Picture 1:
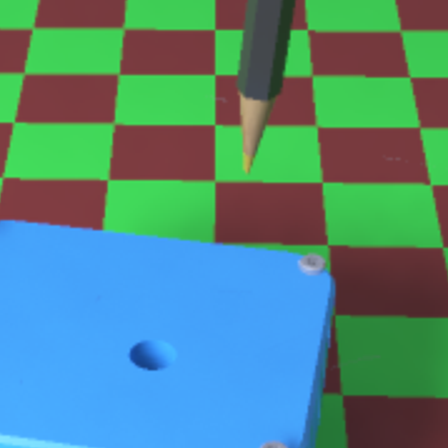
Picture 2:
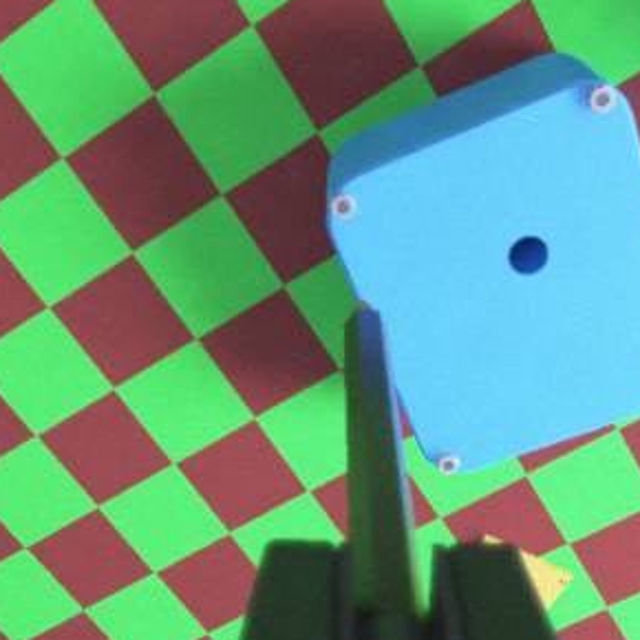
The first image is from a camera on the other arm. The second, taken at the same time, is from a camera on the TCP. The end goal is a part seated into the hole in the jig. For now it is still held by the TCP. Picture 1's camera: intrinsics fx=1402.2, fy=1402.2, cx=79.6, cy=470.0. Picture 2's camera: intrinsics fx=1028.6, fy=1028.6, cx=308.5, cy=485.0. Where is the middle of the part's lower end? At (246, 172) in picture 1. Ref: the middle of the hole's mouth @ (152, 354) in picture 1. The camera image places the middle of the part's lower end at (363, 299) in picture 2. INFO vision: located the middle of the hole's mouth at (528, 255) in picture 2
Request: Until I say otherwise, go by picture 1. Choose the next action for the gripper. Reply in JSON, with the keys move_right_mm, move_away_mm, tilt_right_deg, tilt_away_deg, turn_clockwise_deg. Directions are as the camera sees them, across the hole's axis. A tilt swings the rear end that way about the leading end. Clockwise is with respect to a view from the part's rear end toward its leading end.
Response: {"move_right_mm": -17.2, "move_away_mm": -33.9, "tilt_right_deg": -4, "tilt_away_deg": 2, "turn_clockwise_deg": 0}
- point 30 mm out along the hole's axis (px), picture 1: (154, 226)
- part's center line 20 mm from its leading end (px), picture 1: (259, 84)
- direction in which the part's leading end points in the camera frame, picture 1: [-0.03, 0.68, 0.73]
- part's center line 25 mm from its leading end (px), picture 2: (366, 337)
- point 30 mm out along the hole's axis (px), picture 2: (551, 303)
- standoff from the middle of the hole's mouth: 0.0204 m
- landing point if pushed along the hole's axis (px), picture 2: (361, 267)
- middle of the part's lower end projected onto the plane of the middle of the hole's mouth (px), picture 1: (241, 255)
